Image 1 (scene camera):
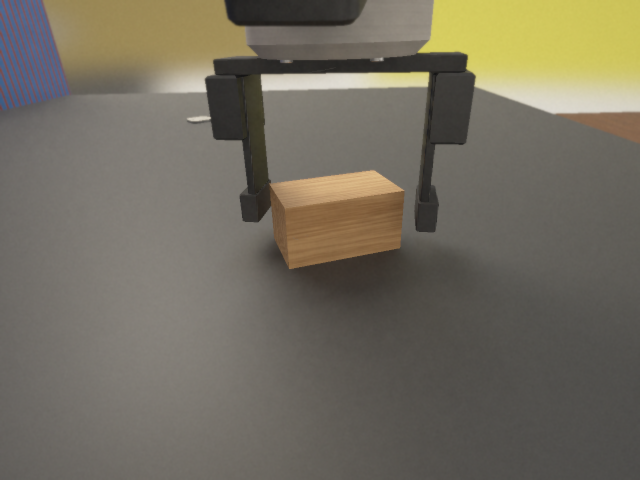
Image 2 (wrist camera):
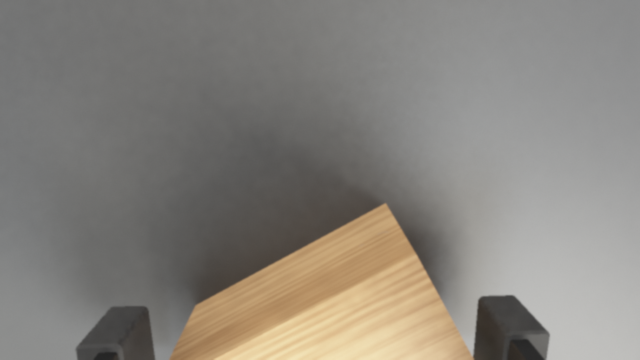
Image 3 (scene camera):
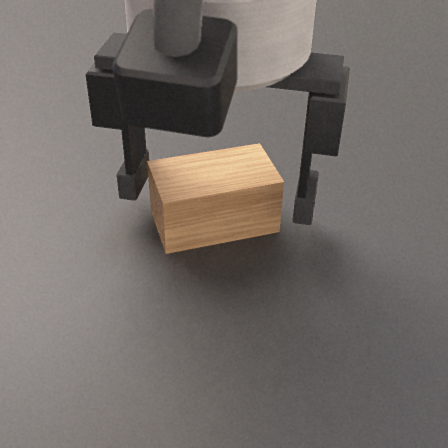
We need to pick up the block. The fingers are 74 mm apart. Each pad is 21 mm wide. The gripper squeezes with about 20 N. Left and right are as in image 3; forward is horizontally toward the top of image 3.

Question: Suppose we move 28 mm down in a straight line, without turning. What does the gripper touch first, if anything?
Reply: The table
